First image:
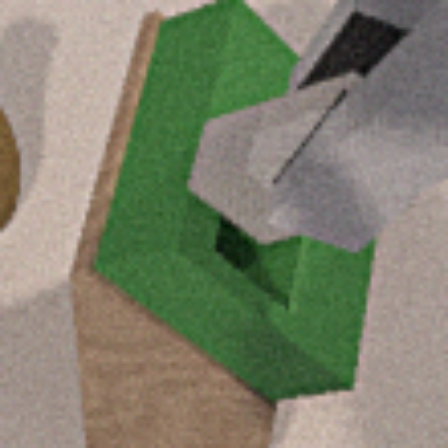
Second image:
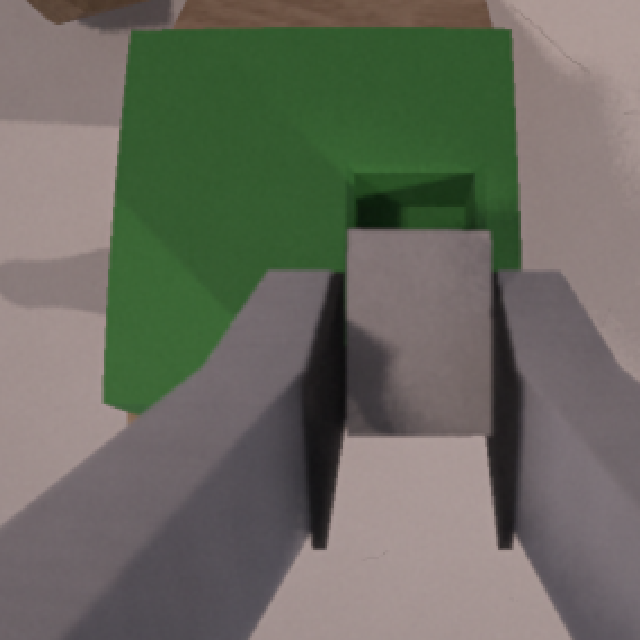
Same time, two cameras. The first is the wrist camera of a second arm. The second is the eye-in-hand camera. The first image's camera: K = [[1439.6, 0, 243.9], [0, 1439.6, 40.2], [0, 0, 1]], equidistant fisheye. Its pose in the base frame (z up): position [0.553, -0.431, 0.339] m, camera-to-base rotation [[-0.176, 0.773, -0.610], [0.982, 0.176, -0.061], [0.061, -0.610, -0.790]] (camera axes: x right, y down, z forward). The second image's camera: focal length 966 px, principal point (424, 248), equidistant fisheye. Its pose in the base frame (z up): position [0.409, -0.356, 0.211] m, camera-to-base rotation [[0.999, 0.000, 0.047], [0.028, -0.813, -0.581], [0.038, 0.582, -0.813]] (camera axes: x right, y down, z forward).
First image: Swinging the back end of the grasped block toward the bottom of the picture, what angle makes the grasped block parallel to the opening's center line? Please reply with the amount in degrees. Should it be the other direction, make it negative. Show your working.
Leading end at (234, 183)
10 mm back along its center line: (274, 171)
If it were straight, that would be at (277, 172)
The difference has a component of 1.3 px toward the top of the picture
At about 5.51 px/mm, that's 1.3 / 5.51 = 0.2 mm
Its back end leans asin(0.2 / 10) = 1° that way, so its leading end points toward the bottom of the picture
Answer: 1

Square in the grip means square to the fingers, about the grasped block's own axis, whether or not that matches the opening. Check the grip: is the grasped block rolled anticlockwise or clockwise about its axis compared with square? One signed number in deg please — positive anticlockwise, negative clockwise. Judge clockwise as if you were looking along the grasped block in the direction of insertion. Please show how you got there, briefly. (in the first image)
Across its leading end, its midline runs from (226, 216) to (242, 151)
Square in the fingers, that would run from (226, 216) to (242, 151)
So it's rolled about 0°
Answer: 0

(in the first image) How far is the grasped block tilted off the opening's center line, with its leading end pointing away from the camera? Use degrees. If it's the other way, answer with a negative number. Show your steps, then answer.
If it were straight, the grasped block would be seen about 54° from end-on
It's seen about 49° from end-on
Its back end leans 54 - 49 = 5° nearer to the camera, so its leading end points further from the camera
Answer: 5

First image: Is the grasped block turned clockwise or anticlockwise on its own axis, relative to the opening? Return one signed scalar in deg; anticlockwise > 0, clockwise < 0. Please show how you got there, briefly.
Across its leading end, its midline runs from (226, 216) to (242, 151)
Matched to the opening, that would run from (226, 216) to (242, 151)
So it's rolled about 0°
Answer: 0

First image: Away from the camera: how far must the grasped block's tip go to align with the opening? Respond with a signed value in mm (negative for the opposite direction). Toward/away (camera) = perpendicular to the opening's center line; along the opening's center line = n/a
10.5
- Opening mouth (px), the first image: (264, 239)
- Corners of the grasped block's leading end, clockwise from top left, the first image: (205, 121), (277, 179), (262, 244), (187, 187)
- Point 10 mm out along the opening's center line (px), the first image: (307, 230)
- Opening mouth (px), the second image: (415, 250)
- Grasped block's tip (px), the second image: (399, 353)
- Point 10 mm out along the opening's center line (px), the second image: (418, 231)
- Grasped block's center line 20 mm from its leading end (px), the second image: (409, 343)
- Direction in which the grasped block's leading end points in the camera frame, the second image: [-0.08, 0.17, 0.98]
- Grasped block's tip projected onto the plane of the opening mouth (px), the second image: (399, 357)
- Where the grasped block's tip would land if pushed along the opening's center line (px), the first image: (218, 187)

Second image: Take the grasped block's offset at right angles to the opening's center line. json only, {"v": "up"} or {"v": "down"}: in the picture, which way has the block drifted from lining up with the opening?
{"v": "down"}

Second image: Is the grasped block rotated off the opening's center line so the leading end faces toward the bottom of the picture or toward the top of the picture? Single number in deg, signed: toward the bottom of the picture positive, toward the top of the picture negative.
-5

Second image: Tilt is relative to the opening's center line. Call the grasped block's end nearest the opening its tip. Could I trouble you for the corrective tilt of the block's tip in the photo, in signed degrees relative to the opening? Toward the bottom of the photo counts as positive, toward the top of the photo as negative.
+5°
